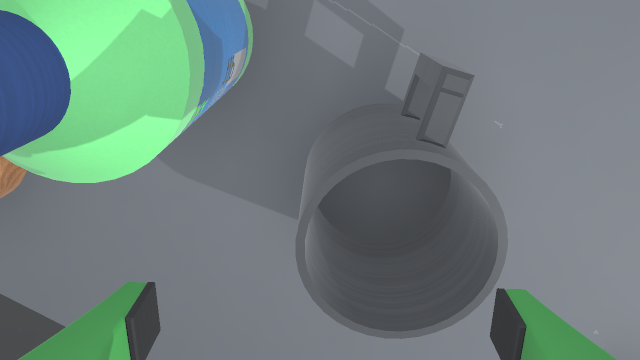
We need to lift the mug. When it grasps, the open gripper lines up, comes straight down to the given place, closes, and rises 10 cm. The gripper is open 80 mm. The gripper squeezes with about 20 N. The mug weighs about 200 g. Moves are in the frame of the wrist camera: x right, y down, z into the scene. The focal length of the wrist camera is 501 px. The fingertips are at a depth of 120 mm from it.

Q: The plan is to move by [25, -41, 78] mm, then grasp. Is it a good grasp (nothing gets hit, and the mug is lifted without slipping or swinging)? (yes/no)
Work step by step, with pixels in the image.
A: Open fingertips: [284, 153] and [487, 155]
Their height above the table: 57 mm
Way in: clear.
The fingers overlap it by 24 mm from their tips.
Width at the pads: 58 mm
Once gripped, the pads press on it head-on.
Weight: about 200 g
Center of mass: [391, 191], 25 mm horizontally from the middle of where it's gripped
The pads can hold that.
Answer: yes

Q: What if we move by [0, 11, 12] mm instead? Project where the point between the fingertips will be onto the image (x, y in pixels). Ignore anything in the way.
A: [324, 336]

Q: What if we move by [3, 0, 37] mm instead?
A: [332, 278]

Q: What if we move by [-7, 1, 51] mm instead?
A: [302, 272]

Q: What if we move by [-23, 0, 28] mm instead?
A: [246, 284]

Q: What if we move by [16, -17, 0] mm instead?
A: [392, 236]

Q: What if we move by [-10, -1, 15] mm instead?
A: [286, 291]
